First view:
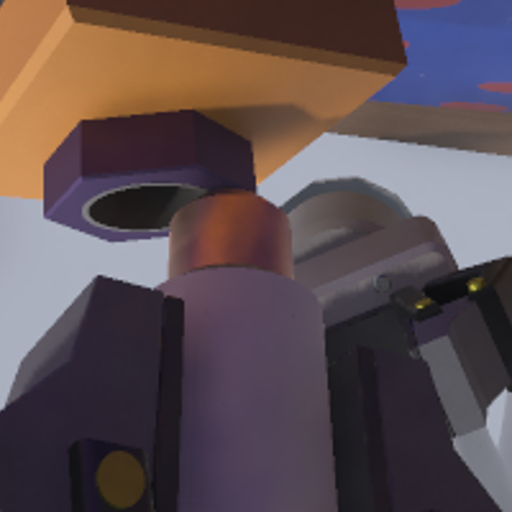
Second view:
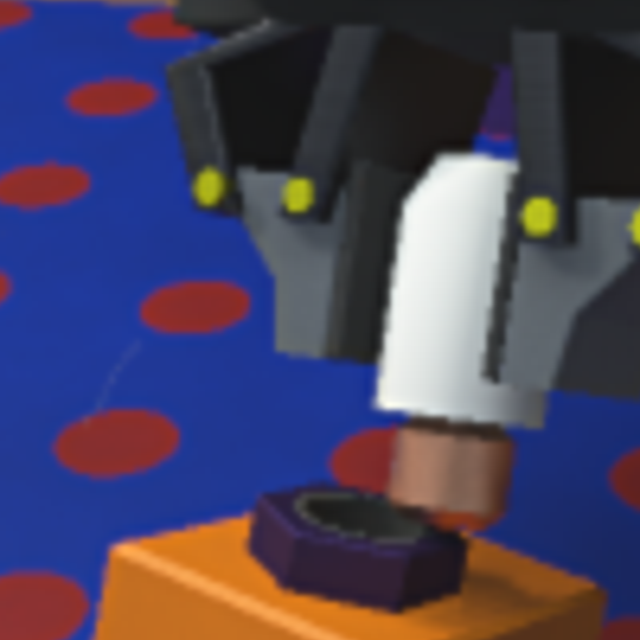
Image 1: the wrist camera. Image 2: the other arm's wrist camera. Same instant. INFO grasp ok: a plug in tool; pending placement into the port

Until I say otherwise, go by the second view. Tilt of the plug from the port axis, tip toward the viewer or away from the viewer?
Toward
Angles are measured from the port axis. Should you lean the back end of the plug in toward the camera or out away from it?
toward
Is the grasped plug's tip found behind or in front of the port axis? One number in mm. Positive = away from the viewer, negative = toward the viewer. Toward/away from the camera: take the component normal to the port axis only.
-1.1
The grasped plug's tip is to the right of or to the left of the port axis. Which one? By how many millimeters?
Right, 10.4 mm
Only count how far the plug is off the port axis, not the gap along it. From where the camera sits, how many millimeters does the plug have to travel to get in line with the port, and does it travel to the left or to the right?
10.4 mm, to the left
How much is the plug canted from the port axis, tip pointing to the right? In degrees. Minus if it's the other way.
+4
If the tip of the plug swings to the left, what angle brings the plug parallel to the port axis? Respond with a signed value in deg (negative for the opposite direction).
+4
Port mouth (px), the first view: [150, 208]
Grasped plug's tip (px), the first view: [230, 212]
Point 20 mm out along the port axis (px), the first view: [157, 371]
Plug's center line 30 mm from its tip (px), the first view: [231, 456]
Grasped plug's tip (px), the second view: [444, 523]
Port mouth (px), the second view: [364, 516]
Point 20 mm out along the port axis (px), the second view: [393, 369]
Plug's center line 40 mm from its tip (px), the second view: [487, 219]
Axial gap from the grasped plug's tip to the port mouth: 1.4 mm
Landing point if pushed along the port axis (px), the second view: [442, 534]
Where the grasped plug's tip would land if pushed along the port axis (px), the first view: [229, 202]
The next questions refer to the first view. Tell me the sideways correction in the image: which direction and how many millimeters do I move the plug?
Left, 10.4 mm
